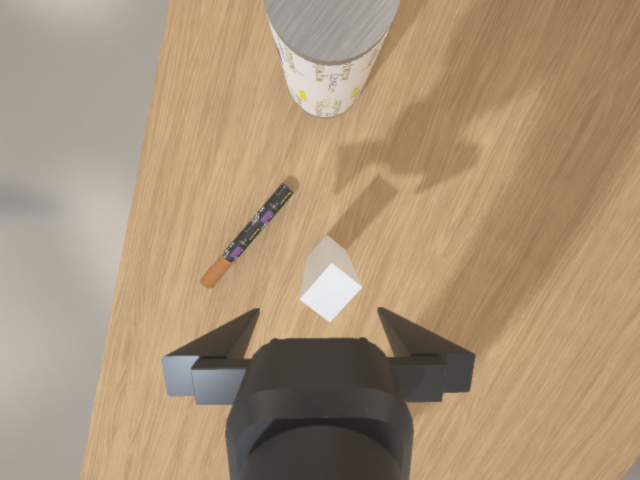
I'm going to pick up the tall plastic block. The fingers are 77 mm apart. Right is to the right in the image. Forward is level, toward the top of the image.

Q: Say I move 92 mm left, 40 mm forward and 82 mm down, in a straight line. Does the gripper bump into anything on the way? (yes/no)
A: yes

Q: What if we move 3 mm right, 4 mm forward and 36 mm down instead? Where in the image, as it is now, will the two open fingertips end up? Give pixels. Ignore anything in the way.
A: [274, 283] and [370, 282]

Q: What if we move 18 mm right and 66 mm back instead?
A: [290, 394] and [397, 393]

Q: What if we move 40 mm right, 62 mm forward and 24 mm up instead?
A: [322, 222] and [475, 221]

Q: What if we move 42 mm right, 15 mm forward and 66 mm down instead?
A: [322, 259] and [406, 258]
